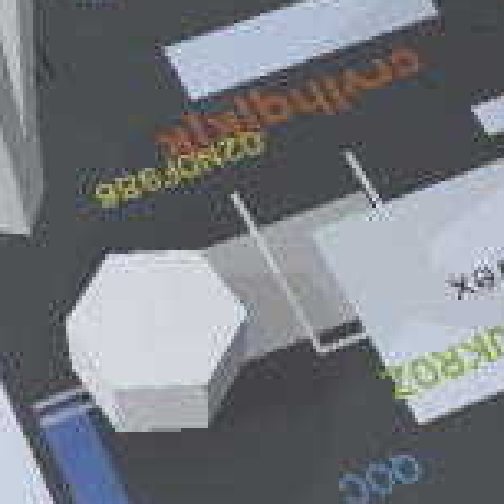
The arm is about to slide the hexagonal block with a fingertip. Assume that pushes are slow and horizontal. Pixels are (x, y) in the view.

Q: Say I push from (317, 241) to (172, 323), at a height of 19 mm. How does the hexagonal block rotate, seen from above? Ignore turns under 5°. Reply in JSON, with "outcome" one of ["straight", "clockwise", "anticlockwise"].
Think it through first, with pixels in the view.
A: In the view, it goes mostly left.
The center of mass is at (158, 340). Projected to the push's height, it's at (157, 329).
The push's line passes through the center of mass.
Pushing left, through the center of mass, slides it with almost no turn.
Answer: {"outcome": "straight"}
